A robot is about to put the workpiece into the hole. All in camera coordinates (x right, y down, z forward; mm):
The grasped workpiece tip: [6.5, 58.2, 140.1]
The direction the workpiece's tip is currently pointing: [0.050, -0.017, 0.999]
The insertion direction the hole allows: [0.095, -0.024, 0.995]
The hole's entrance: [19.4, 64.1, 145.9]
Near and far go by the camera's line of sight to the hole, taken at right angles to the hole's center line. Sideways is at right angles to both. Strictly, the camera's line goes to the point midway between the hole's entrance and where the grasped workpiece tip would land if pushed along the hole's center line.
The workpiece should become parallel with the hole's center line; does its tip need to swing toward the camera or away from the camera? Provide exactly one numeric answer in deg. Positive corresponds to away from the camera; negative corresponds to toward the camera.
0
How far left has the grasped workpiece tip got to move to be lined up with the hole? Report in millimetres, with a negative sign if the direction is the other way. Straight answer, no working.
-12
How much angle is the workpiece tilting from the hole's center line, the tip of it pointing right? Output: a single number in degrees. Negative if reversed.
-3
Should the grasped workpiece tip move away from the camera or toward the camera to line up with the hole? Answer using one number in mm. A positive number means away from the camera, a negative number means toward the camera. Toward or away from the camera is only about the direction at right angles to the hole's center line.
+6
